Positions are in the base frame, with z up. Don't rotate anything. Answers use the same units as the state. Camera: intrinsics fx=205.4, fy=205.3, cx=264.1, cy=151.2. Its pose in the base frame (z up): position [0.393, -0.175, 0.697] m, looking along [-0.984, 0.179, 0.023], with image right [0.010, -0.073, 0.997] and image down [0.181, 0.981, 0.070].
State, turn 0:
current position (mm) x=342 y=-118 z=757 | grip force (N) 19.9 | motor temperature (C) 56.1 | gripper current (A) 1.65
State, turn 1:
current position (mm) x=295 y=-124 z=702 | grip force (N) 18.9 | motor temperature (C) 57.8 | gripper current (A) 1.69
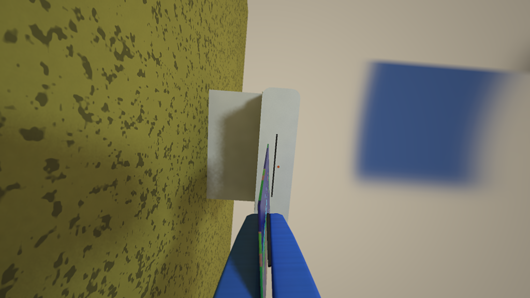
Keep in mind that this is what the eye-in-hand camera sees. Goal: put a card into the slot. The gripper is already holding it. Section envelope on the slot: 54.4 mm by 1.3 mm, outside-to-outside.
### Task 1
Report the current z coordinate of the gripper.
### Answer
702 mm

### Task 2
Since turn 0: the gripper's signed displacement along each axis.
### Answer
x=-47 y=-6 z=-55

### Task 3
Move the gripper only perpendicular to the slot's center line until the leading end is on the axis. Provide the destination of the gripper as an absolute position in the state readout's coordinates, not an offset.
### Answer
x=295 y=-129 z=707
